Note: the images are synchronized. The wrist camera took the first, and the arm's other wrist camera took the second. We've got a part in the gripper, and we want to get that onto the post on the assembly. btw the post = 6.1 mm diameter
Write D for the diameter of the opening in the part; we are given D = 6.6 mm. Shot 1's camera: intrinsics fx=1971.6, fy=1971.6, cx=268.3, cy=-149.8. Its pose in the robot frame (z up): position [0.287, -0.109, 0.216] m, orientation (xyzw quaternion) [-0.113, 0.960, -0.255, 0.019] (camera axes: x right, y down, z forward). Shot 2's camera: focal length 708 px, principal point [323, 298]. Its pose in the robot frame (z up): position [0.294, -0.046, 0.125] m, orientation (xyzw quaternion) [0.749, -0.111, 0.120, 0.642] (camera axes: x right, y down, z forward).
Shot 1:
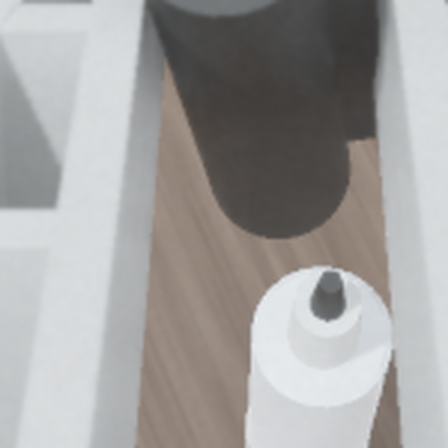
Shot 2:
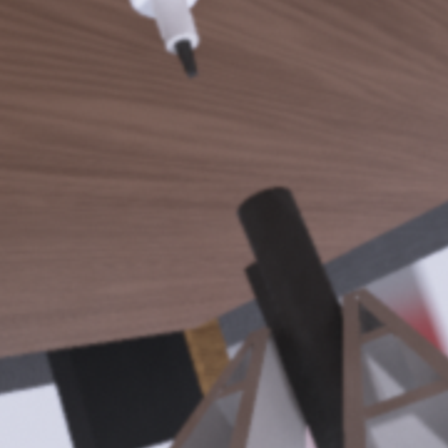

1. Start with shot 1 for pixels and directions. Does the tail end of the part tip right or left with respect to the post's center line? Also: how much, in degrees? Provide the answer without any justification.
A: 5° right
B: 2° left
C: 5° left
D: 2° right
C
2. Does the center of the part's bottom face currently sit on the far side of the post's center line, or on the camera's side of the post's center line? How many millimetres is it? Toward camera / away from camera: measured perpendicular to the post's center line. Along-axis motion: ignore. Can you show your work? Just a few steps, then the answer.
Shot 1: leading end at [279, 170], post at [331, 281]
Shot 2: leading end at [263, 201], post at [192, 74]
Let g be the gap along the axis, d the offset away from shot 1's camera, and s the offset to the right in shot 1
s ≈ -4.6 mm
In shot 1 it looks 6.6 mm out along the axis: 0.3 g + 0.95 d + 0.05 s = 6.6
In shot 2 it looks 21.4 mm out along the axis: 0.88 g + 0.47 d + 0.07 s = 21.4
Solving: g = 25.1 mm, d = -0.7 mm
So: 0.7 mm to the camera's side
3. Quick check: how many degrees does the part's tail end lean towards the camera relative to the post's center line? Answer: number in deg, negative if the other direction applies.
+5
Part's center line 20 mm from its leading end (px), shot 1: [258, 73]
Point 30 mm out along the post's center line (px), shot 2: [247, 241]
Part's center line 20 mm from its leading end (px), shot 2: [311, 314]
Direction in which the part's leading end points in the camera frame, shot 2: [-0.38, -0.89, 0.24]
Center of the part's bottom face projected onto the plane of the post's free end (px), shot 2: [216, 63]
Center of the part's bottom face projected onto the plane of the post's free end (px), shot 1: [271, 283]
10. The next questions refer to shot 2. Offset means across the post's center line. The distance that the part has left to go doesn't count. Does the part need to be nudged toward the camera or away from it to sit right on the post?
Away from it
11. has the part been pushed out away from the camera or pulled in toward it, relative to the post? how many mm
pulled in toward the camera, 1.4 mm
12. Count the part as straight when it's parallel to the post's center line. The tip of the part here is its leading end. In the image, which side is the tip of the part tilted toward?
Left
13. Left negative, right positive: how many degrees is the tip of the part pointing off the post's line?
-4°
